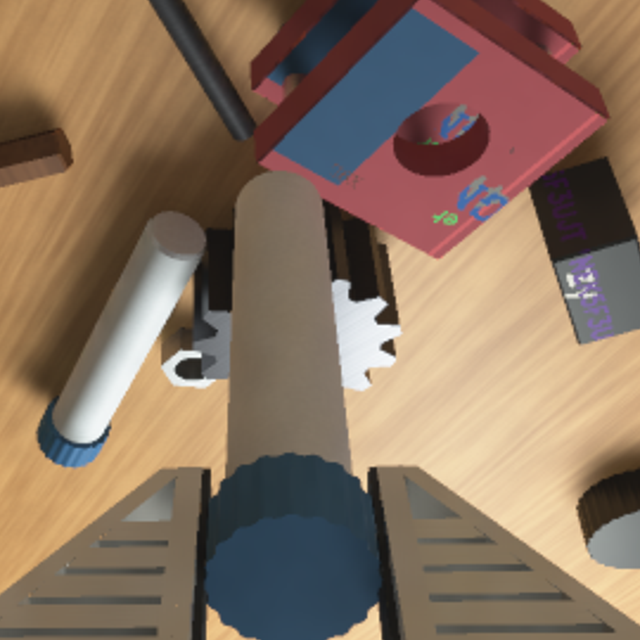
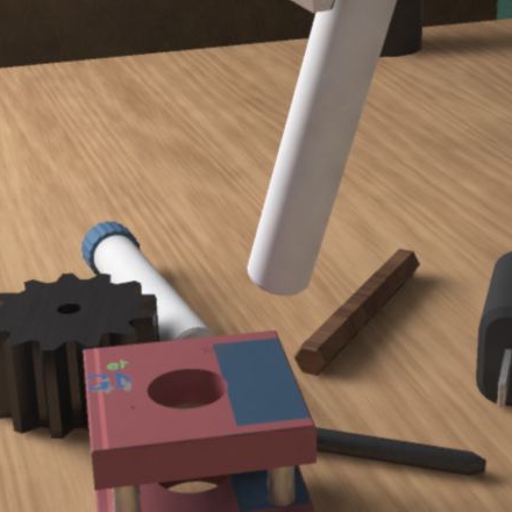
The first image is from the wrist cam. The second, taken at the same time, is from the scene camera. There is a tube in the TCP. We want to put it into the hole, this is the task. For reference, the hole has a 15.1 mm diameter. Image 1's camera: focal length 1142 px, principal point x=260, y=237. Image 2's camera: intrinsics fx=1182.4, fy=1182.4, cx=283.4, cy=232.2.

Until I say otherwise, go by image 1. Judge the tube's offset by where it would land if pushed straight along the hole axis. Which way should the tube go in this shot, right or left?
It should go right.

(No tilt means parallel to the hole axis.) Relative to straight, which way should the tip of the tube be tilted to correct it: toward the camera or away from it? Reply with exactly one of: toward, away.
toward

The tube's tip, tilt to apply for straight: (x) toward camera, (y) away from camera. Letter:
x

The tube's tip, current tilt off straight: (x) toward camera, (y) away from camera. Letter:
y
